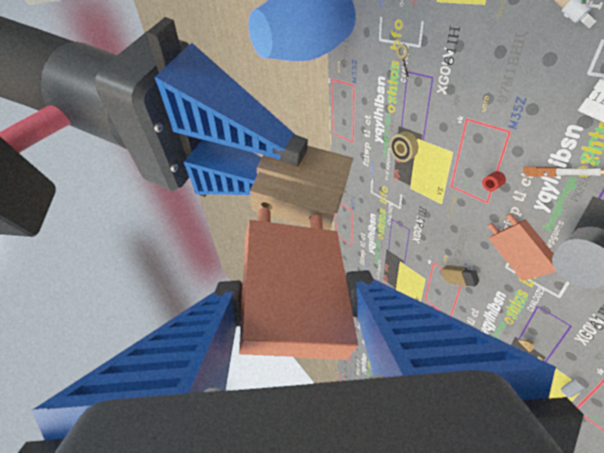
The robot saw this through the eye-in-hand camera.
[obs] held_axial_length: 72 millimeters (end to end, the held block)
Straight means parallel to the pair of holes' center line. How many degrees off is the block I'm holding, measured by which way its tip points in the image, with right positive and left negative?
-17°
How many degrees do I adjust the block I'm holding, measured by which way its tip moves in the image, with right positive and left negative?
17°
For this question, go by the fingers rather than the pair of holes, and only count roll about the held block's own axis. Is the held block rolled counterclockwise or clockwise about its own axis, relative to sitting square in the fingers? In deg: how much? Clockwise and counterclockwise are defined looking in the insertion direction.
clockwise, 17°
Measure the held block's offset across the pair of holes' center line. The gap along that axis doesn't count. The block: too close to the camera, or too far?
Too close
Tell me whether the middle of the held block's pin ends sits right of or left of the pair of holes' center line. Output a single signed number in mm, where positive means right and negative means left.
0.2
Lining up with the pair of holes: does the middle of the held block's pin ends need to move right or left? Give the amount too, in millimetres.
left, 0.2 mm
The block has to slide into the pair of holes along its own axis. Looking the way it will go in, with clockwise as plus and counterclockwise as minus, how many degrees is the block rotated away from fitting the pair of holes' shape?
+9°
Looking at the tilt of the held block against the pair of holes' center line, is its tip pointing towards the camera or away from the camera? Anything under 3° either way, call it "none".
away
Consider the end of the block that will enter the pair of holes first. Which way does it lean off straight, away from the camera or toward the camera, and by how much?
Away from the camera, 17°
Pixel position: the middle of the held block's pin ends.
(290, 215)
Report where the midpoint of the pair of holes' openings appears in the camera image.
(290, 212)
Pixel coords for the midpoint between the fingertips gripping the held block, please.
(295, 289)
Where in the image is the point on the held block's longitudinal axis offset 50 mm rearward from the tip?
(295, 299)
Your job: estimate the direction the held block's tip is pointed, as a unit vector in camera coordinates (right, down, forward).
[-0.06, -0.73, 0.68]
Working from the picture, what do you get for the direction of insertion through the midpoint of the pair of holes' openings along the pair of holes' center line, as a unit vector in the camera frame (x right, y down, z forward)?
[0.28, -0.82, 0.50]
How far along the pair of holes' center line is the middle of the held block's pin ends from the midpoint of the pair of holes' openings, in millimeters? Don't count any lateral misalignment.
5.0 mm
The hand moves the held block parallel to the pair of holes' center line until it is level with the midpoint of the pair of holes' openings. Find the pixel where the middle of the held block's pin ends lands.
(293, 207)
